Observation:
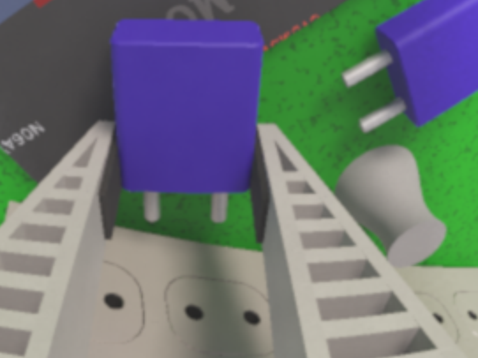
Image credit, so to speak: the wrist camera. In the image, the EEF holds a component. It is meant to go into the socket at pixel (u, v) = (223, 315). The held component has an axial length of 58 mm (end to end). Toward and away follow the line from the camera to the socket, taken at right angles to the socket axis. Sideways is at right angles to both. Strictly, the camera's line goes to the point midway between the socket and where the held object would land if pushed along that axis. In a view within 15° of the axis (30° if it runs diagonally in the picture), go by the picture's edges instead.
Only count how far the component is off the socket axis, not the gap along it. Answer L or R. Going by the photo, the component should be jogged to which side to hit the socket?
R

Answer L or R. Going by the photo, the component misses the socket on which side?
L

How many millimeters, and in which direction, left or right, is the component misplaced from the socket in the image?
24.9 mm, left

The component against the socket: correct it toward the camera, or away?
toward the camera

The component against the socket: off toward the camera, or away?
away

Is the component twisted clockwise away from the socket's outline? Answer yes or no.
Yes

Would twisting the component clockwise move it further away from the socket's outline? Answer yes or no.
Yes

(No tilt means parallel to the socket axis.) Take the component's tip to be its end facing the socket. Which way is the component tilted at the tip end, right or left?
Right

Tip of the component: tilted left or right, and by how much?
Right by 18°

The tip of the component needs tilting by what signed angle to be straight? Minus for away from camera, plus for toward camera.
+12°

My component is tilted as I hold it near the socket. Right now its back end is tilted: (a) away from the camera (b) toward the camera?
b

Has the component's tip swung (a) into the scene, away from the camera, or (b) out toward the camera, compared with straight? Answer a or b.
a
